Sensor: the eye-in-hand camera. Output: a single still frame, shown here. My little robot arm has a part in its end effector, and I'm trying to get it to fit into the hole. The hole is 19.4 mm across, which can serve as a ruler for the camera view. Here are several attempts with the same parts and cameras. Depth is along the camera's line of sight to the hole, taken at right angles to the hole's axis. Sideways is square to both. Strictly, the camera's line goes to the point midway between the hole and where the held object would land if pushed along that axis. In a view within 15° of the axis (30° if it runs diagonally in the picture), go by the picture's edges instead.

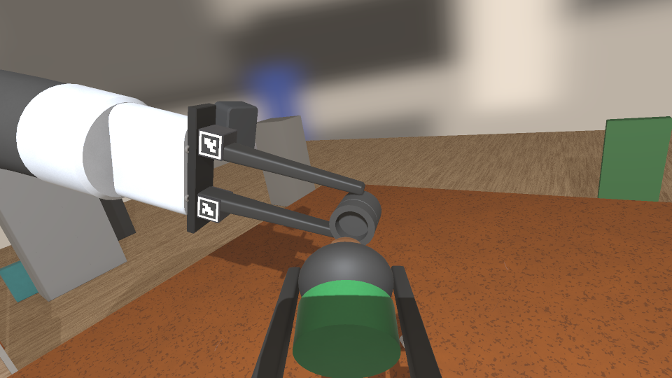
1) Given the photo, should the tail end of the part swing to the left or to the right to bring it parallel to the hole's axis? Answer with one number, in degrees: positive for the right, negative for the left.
-19
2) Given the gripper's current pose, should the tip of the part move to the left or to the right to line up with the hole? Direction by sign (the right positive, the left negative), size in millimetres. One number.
-3
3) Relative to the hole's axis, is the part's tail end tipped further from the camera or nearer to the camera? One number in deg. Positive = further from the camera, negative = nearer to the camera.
9
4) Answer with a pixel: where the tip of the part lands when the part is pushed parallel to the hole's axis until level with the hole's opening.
(351, 236)

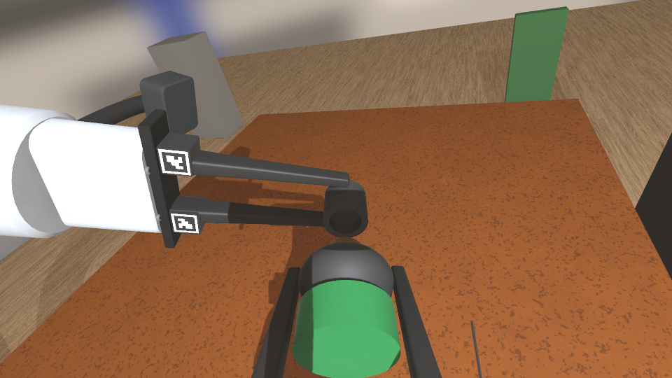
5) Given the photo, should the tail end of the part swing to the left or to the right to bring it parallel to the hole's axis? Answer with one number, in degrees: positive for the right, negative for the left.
0
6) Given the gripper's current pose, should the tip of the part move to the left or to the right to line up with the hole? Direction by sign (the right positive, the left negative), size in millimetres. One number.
0
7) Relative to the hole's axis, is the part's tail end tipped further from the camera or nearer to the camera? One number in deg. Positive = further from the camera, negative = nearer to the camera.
0
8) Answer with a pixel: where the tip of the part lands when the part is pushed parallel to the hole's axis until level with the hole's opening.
(345, 221)

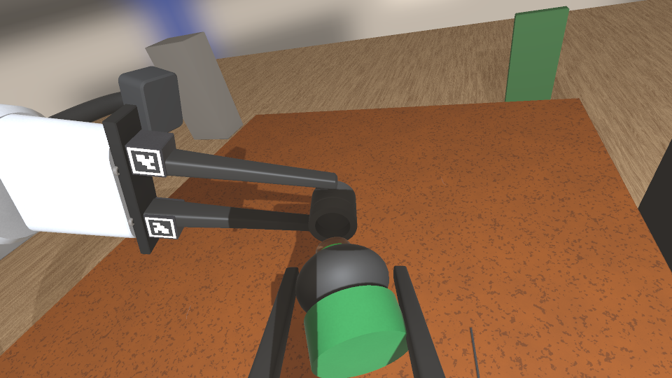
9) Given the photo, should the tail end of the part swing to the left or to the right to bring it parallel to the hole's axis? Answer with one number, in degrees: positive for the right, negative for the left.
-14
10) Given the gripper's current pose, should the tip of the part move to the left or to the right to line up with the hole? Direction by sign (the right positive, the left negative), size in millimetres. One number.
-1
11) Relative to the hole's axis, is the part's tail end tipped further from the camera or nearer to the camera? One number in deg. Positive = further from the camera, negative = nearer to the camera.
6
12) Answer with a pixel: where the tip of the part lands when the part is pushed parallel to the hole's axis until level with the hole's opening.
(333, 234)

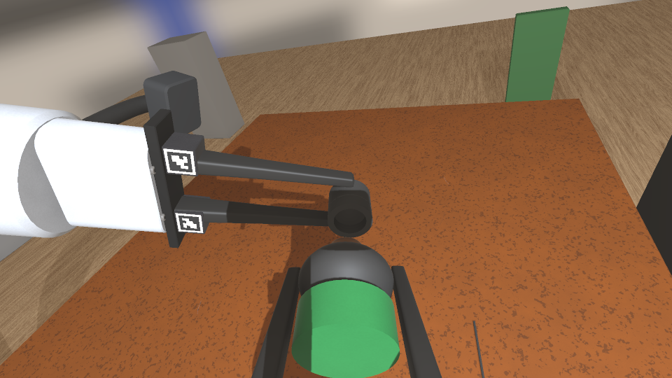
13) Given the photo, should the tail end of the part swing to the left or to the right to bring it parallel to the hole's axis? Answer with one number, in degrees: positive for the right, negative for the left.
1
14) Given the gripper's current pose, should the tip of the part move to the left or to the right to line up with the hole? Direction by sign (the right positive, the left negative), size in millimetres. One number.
2
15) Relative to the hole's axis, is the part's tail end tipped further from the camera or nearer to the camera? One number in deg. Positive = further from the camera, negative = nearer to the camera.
0
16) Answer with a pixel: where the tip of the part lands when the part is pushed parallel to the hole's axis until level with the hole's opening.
(345, 221)

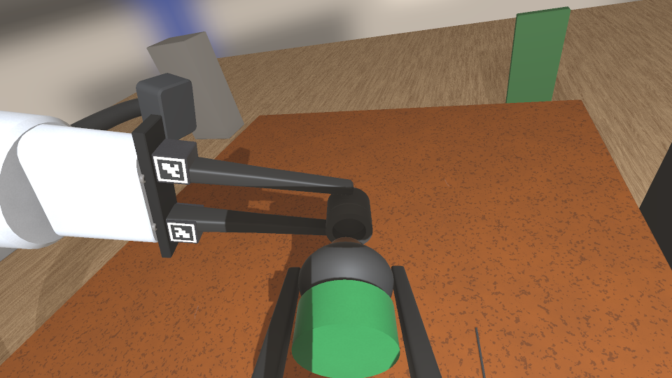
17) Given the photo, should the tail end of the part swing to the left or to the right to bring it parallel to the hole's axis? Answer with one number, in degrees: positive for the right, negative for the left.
1
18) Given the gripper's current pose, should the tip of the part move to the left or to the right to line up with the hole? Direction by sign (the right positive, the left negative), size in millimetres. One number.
2
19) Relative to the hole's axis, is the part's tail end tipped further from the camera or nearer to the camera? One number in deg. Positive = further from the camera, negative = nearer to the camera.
0
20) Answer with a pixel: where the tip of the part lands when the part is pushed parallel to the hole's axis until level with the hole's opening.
(345, 232)

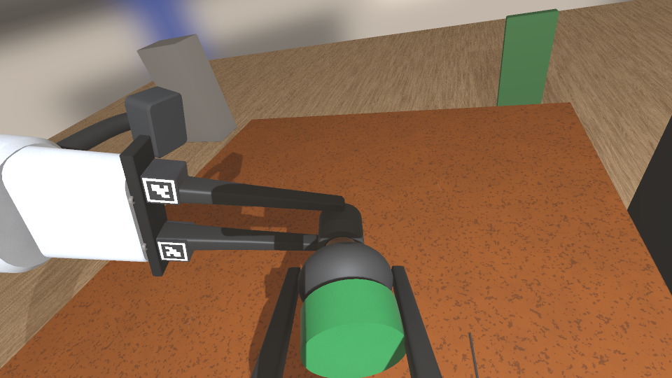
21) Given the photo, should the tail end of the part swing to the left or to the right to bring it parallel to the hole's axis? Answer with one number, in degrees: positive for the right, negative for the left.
-5
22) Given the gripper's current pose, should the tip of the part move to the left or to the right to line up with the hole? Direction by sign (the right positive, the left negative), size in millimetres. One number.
0
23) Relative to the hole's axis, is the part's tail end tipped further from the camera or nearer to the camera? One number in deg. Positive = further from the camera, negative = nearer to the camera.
0
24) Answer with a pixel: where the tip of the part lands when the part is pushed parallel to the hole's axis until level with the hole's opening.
(340, 239)

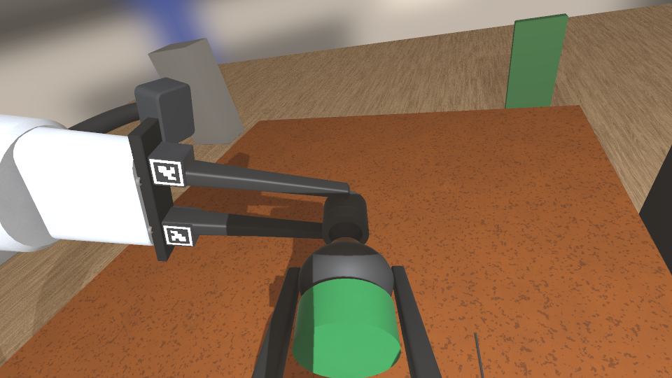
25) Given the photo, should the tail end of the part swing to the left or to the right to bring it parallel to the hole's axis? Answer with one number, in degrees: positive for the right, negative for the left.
0
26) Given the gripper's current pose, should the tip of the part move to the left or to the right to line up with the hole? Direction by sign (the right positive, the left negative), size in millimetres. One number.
0
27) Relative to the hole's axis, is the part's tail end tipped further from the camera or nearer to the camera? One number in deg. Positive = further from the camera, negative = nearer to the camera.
0
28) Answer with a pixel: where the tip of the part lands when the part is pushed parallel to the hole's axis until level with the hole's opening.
(345, 234)

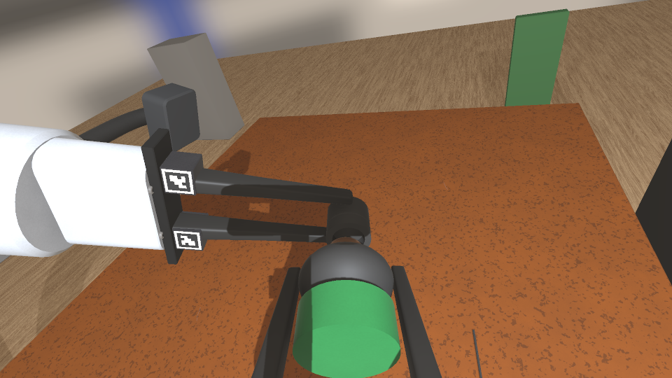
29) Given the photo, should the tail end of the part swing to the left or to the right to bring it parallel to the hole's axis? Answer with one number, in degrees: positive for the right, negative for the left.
0
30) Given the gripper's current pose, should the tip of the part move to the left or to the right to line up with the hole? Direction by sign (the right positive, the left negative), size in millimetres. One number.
2
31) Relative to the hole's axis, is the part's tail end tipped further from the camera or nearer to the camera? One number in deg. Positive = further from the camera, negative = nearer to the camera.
0
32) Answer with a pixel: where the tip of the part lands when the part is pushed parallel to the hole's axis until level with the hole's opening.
(345, 229)
